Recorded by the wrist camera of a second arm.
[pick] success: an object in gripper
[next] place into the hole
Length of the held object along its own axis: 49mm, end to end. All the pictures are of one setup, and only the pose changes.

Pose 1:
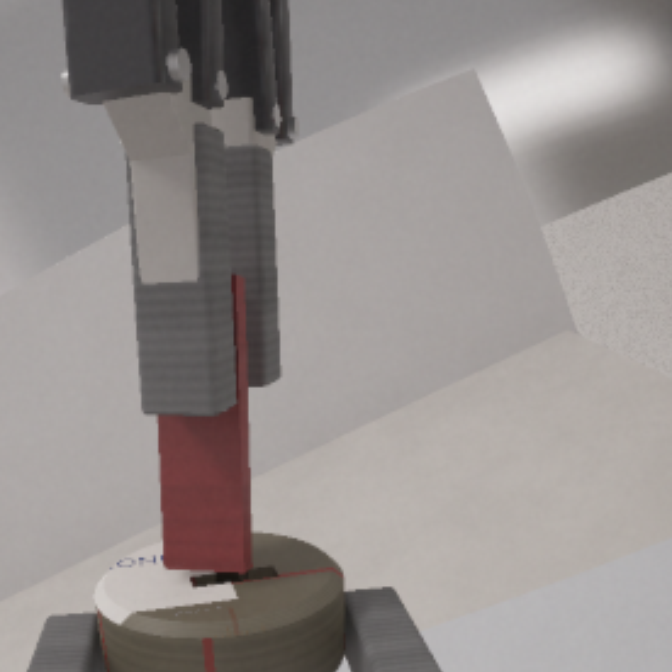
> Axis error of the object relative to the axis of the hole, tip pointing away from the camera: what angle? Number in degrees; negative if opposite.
-9

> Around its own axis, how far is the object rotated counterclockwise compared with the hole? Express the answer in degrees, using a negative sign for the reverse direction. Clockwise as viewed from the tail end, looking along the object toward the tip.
-28
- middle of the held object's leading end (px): [217, 561]
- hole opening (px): [229, 566]
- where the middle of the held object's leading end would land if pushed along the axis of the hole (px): [218, 569]

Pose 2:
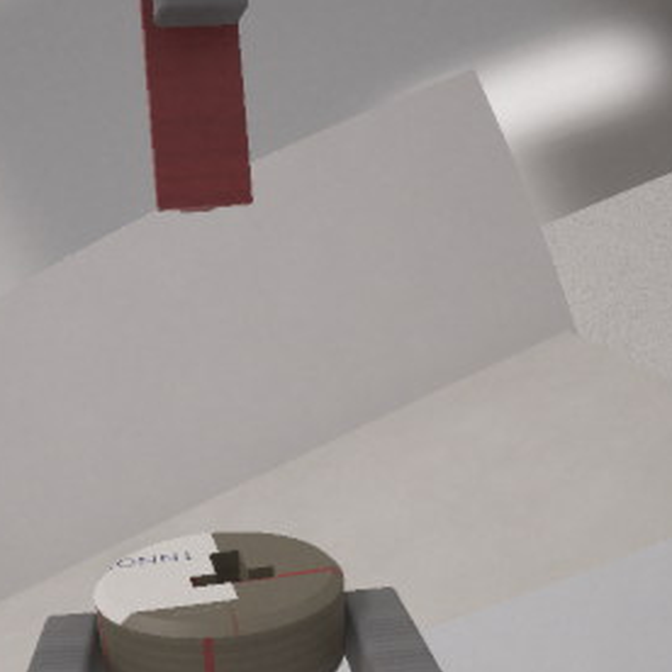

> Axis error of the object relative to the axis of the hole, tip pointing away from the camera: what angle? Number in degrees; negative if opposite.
0

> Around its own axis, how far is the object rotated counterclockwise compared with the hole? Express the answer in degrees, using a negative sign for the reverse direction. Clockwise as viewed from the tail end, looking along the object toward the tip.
0
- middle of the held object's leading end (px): [200, 209]
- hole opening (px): [229, 566]
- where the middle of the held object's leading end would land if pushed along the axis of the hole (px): [229, 566]

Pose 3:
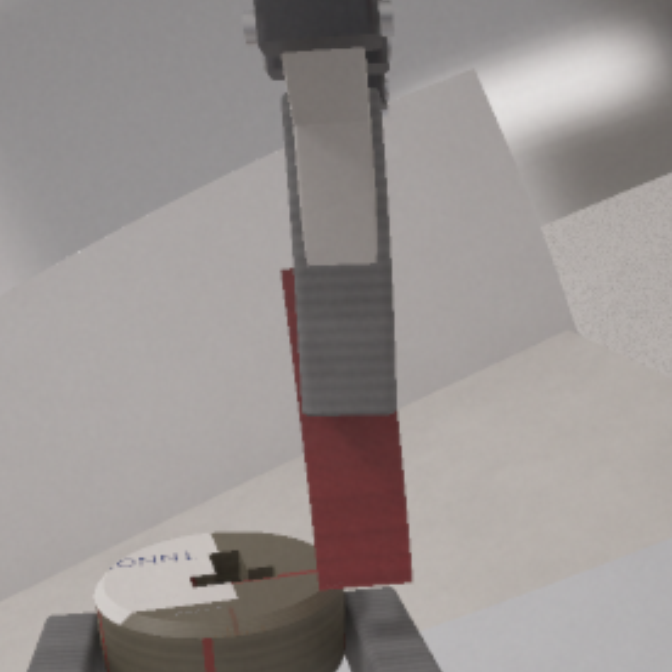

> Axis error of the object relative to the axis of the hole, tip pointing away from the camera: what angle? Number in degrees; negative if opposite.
-8

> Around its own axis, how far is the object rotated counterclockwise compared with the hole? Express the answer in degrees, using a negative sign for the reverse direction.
-19
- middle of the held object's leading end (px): [367, 573]
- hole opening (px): [229, 566]
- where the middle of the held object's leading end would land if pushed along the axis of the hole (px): [367, 589]

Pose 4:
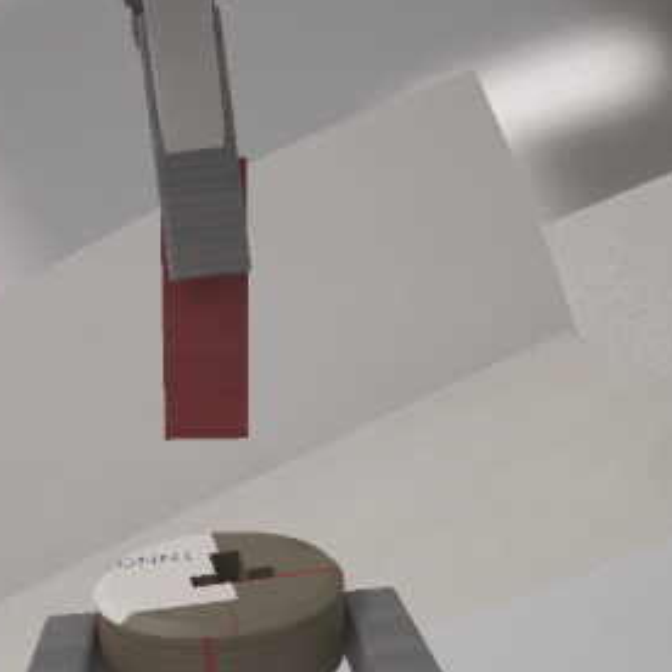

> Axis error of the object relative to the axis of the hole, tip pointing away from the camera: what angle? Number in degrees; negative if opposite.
-3

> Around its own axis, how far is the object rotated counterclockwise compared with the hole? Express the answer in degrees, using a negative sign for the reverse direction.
-6
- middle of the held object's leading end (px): [206, 432]
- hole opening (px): [229, 566]
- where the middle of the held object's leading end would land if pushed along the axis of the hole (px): [215, 547]
